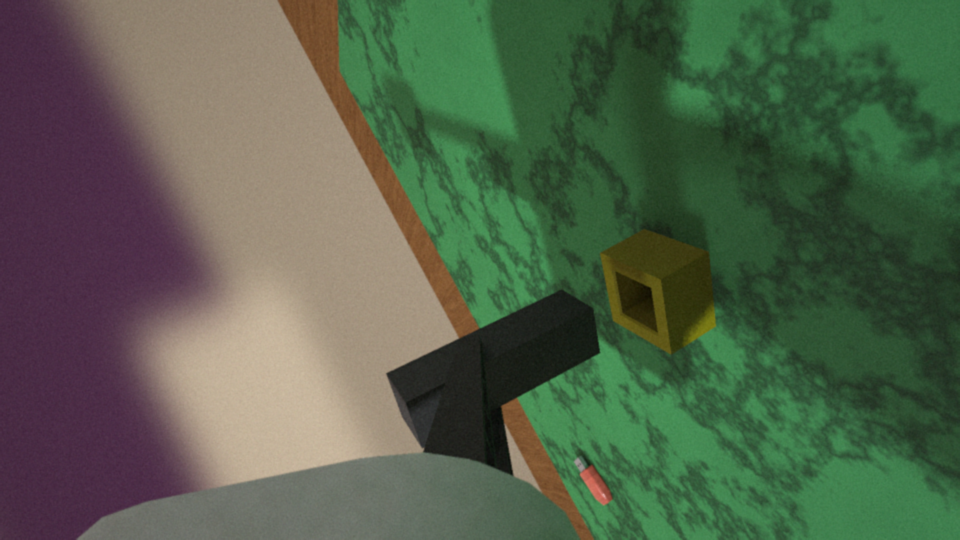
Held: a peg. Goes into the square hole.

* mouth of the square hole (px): (634, 302)
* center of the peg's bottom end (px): (580, 320)
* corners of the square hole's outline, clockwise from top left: (613, 271), (649, 289), (656, 333), (621, 314)
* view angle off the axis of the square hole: 60.2 deg
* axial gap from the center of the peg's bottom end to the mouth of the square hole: 23.5 mm
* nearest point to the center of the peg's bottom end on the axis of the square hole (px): (583, 332)
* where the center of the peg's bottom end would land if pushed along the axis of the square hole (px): (632, 290)
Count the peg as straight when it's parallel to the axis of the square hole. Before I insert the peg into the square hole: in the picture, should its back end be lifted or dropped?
Dropped
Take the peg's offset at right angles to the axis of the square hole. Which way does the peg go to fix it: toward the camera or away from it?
Away from the camera, 3.2 mm.
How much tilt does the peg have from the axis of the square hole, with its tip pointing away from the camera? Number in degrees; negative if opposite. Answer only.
+1.5
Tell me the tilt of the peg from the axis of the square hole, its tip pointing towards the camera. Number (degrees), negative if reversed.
-1.5
